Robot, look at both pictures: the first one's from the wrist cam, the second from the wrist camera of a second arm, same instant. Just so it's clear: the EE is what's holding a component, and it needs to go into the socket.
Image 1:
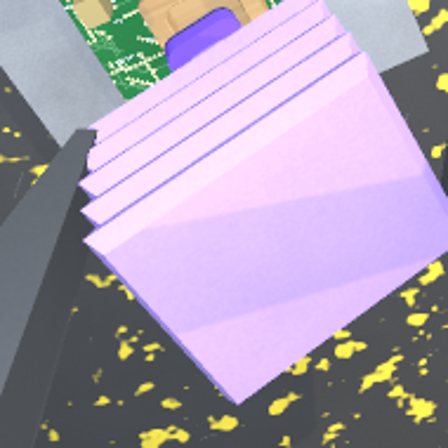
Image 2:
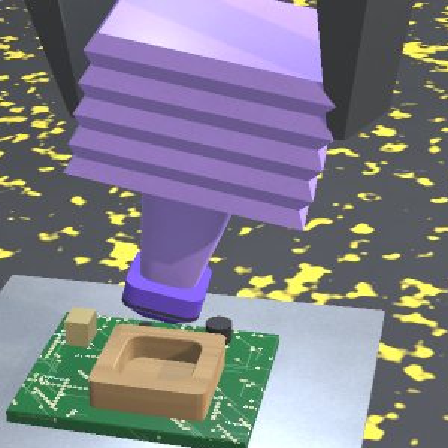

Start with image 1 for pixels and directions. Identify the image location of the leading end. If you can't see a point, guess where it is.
[207, 43]

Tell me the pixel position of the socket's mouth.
[210, 24]

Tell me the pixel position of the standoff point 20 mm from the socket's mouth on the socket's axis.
[213, 74]

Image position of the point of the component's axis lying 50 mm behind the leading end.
[271, 184]

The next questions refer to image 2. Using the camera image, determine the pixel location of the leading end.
[161, 309]

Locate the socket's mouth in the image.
[158, 357]

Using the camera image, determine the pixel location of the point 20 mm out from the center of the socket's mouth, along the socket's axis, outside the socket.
[158, 279]

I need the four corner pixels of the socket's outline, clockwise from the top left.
[130, 334], [204, 342], [188, 382], [111, 372]

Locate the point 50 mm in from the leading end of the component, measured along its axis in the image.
[212, 98]

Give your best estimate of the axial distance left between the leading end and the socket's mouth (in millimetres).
11.1 mm

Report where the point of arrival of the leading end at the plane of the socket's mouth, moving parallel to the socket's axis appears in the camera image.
[160, 352]

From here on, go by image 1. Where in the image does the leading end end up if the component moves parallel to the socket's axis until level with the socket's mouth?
[206, 17]

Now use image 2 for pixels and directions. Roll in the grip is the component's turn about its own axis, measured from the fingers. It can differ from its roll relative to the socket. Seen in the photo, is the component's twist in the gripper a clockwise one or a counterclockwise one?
It's a counterclockwise twist.

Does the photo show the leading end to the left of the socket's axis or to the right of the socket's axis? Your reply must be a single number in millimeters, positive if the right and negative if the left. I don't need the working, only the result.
0.5

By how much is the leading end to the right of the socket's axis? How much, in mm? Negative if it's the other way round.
0.5

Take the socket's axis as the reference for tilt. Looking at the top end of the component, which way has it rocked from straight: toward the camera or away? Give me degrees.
Toward the camera, 3°

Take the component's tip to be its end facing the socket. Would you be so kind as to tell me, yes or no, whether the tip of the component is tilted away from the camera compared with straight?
Yes

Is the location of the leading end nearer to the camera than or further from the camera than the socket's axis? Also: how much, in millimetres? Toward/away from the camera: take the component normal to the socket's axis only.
Further, 2.3 mm

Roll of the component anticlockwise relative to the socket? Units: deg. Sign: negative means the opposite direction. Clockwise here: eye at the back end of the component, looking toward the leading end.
3

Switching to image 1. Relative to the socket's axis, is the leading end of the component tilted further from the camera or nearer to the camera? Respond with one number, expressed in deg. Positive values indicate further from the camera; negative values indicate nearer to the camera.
4

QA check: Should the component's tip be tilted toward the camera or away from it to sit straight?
The tip should be tilted 4° toward the camera.
